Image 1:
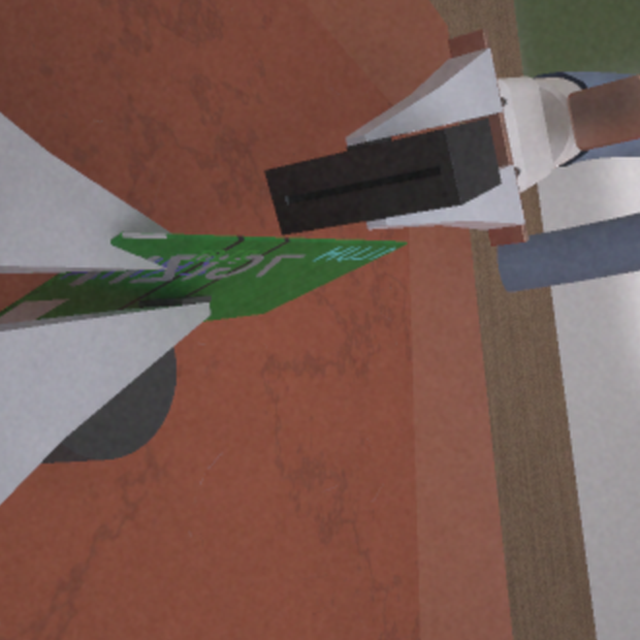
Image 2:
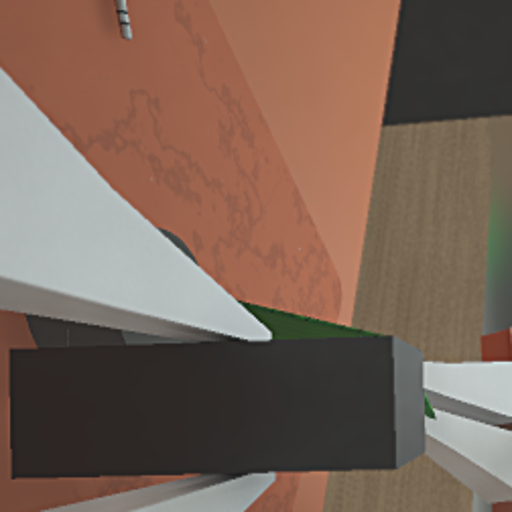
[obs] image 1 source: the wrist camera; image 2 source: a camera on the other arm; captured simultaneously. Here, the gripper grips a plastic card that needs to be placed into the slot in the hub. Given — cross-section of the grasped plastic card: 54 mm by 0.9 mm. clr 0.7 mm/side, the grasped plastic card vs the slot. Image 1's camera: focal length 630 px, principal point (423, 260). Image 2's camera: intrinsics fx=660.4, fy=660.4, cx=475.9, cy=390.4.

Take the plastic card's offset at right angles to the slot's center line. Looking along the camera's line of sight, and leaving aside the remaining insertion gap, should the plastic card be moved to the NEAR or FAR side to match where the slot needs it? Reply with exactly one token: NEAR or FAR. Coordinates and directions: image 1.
NEAR
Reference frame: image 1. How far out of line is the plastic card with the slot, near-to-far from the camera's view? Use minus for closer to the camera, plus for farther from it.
+7.5 mm
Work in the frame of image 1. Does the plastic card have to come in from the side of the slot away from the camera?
Yes
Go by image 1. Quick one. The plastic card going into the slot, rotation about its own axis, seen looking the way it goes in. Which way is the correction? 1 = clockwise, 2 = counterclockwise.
1
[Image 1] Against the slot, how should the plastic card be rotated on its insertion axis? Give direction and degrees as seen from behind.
Clockwise 16°
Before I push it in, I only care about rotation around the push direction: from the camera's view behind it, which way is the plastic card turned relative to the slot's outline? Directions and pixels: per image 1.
Counterclockwise
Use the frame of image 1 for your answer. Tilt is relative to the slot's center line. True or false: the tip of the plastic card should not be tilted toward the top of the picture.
False
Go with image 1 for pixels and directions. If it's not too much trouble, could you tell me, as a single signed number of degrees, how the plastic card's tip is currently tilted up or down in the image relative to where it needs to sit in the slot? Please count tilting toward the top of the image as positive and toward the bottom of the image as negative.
-15°
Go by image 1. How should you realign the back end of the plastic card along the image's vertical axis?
Tilt it down
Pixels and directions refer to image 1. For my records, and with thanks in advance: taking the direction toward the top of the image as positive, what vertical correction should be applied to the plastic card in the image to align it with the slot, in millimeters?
+21.8 mm
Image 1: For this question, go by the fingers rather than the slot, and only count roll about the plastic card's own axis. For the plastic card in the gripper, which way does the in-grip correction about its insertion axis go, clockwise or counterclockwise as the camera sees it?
clockwise
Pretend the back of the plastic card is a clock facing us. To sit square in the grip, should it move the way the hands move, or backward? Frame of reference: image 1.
It should move the way the hands move, 19°.
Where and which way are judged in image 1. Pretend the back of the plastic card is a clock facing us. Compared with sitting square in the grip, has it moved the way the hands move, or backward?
It has moved backward, 19°.
